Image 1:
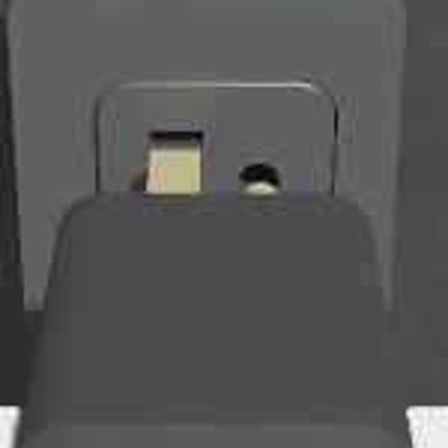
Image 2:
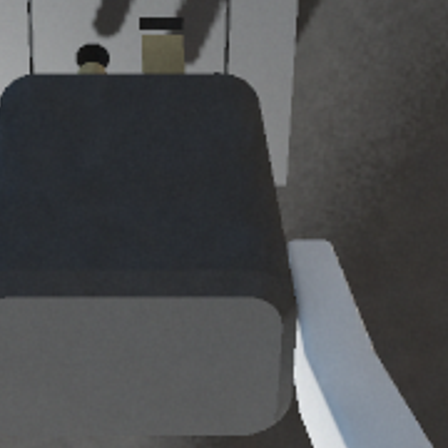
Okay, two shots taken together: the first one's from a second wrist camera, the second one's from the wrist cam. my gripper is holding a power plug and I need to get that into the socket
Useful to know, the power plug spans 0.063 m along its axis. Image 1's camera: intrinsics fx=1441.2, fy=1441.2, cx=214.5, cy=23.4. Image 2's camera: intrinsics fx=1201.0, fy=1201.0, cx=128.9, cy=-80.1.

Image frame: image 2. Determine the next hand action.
It's lined up and straight, so slide it straight in.

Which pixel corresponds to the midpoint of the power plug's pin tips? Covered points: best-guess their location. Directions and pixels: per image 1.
[215, 196]

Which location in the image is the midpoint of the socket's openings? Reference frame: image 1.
[215, 181]

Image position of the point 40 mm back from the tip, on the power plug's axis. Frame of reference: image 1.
[215, 386]

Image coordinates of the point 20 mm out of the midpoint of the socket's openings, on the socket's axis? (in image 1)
[215, 263]

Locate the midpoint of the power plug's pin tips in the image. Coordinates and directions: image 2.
[129, 73]

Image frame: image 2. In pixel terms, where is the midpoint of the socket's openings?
[129, 58]

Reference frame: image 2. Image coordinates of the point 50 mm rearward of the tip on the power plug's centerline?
[129, 288]

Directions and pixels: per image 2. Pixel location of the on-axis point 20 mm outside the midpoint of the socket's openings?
[129, 127]

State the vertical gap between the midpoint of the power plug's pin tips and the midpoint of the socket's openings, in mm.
4.4 mm

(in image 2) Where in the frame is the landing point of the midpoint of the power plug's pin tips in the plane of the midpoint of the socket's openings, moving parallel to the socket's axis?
[129, 59]

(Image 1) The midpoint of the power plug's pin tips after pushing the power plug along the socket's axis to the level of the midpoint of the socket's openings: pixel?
[215, 180]
